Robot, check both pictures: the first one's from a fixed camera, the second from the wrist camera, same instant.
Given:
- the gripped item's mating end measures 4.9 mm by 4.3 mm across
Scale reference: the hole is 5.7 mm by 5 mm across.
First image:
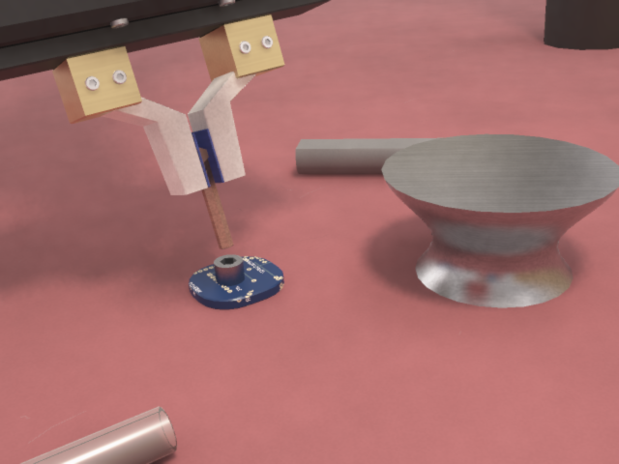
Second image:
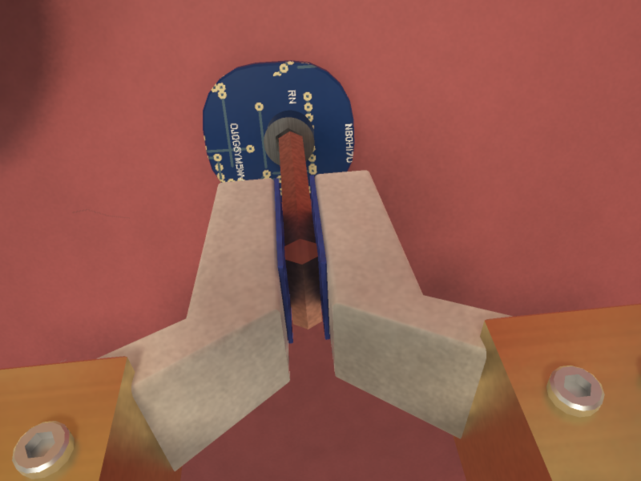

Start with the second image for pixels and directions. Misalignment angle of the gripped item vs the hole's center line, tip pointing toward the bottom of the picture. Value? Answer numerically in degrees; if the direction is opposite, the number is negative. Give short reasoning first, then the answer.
Tip at (290, 142)
30 mm back along its center line: (301, 258)
If it were straight, that would be at (282, 202)
The difference has a component of 60.6 px toward the bottom of the picture
At about 6.95 px/mm, that's 60.6 / 6.95 = 8.7 mm
Its tail end leans asin(8.7 / 30) = 17° that way, so its tip points toward the top of the picture
Answer: -17

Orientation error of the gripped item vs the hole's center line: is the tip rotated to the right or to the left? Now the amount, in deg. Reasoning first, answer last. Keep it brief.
Tip at (290, 142)
30 mm back along its center line: (301, 258)
If it were straight, that would be at (282, 202)
The difference has a component of 16.9 px to the right
At about 7.63 px/mm, that's 16.9 / 7.63 = 2.2 mm
Its tail end leans asin(2.2 / 30) = 4° that way, so its tip points to the left
Answer: 4° left

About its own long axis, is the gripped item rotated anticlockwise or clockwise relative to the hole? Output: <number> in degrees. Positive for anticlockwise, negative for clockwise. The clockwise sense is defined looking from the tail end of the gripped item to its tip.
0

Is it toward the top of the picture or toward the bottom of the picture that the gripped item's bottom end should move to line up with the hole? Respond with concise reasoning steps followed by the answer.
Tip at (290, 142), hole at (289, 142)
Gap along the axis ≈ 5.9 mm
Pushed straight in, it lands at (292, 134)
Its miss has a component of 8.1 px toward the top of the picture
Scale that way ≈ 5.17 px/mm
Offset = 8.1 / 5.17 = 1.6 mm
Answer: Down
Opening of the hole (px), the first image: (228, 261)
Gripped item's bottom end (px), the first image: (226, 247)
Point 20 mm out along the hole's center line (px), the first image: (221, 205)
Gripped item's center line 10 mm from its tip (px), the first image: (217, 218)
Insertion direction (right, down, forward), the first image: [0.06, 0.91, 0.41]
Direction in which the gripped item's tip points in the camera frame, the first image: [0.26, 0.95, 0.19]
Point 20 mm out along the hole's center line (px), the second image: (284, 175)
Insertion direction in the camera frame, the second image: [-0.03, -0.42, 0.91]
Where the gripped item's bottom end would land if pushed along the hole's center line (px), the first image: (228, 263)
